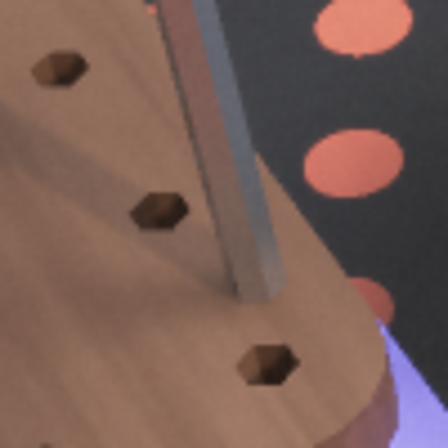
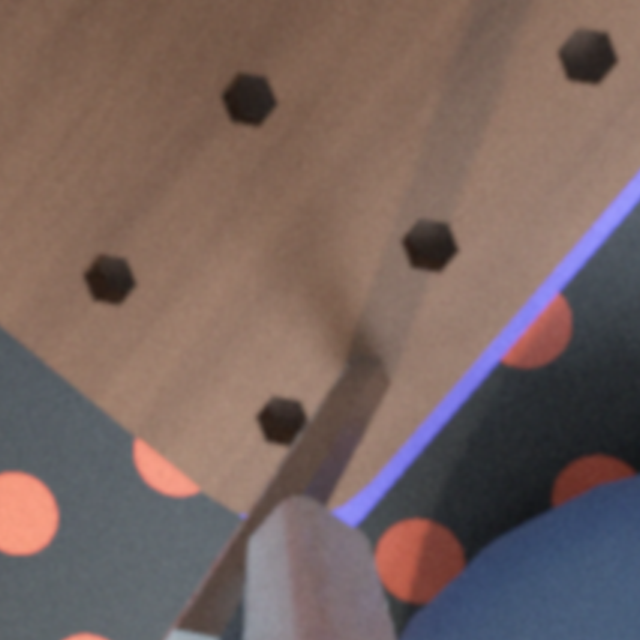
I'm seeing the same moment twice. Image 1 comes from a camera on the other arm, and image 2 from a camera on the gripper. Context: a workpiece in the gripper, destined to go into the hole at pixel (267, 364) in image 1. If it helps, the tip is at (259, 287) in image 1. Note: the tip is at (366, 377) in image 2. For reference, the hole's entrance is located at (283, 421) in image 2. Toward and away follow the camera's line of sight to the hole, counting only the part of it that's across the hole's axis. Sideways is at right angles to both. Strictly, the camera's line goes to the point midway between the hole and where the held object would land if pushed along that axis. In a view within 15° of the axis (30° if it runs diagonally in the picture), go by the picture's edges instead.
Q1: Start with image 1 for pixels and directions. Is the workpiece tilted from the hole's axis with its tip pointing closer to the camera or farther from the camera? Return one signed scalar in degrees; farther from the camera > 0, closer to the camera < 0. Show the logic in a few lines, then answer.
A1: If it were straight, the workpiece would be seen about 48° from end-on
It's seen about 47° from end-on
Its tail end leans 48 - 47 = 1° closer to the camera, so its tip points farther from the camera
Answer: +1

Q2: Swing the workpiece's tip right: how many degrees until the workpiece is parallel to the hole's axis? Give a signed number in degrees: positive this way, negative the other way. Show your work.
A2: Tip at (259, 287)
20 mm back along its center line: (213, 115)
If it were straight, that would be at (215, 114)
The difference has a component of 2.1 px left
At about 11.92 px/mm, that's 2.1 / 11.92 = 0.2 mm
Its tail end leans asin(0.2 / 20) = 1° that way, so its tip points right
Answer: -1

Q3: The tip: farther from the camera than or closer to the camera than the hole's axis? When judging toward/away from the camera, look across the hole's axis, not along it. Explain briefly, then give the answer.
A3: Image 1: tip at (259, 287), hole at (267, 364)
Image 2: tip at (366, 377), hole at (283, 421)
Let g be the gap along the axis, d the offset away from image 1's camera, and s the offset to the right in image 1
s ≈ 1.0 mm
In image 1 it looks 6.7 mm out along the axis: 0.73 g + 0.69 d = 6.7
In image 2 it looks -8.2 mm out along the axis: 0.32 g - 0.89 d + 0.33 s = -8.2
Solving: g = 0.1 mm, d = 9.6 mm
Answer: Farther

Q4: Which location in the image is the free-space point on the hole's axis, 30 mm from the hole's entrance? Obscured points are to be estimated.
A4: (199, 100)

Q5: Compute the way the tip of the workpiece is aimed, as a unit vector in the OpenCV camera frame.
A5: [0.06, 0.60, 0.80]

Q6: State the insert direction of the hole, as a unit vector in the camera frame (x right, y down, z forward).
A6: [0.05, 0.60, 0.80]

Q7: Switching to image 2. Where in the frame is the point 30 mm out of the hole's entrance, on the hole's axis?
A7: (217, 518)

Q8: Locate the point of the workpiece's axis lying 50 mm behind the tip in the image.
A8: (265, 546)

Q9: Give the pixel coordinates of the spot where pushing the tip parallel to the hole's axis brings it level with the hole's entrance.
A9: (366, 376)

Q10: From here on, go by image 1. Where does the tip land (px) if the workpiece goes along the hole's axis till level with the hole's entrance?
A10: (259, 288)
